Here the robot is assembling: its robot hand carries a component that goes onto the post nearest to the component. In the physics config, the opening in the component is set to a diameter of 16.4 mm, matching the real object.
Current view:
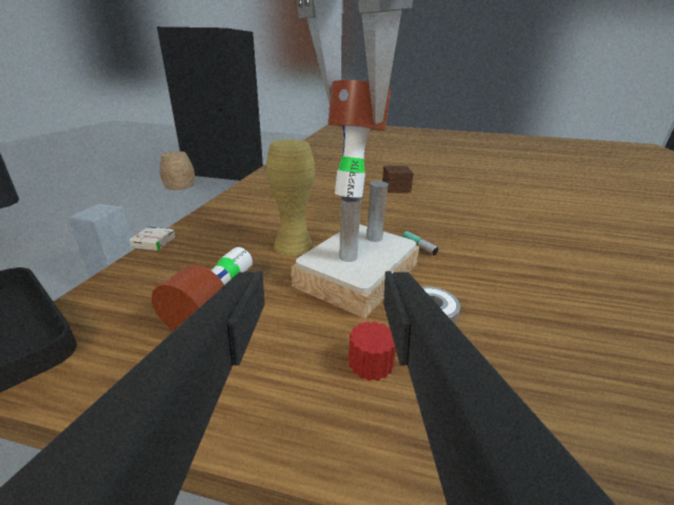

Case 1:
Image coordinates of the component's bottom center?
[348, 195]

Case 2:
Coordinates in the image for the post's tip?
[351, 198]

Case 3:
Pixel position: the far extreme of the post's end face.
[351, 195]

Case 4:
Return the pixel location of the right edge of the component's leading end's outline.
[362, 196]

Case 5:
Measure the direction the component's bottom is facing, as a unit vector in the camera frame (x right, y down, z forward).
[-0.11, 0.95, 0.28]

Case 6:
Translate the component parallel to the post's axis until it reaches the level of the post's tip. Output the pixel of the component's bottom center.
[348, 199]

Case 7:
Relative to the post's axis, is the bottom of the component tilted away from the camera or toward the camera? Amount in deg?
13 degrees toward

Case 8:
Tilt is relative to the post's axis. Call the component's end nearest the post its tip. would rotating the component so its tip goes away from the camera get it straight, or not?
yes

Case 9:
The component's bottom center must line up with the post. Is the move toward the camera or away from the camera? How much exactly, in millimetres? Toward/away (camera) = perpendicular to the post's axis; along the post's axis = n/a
Hard to tell from this view: somewhere between 8.0 mm toward and 3.0 mm away. A closer look or another angle would help.

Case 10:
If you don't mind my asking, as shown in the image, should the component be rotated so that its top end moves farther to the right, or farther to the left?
Its top end should move 4° farther to the left.

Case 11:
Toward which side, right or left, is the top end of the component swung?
right

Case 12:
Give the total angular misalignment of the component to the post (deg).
13
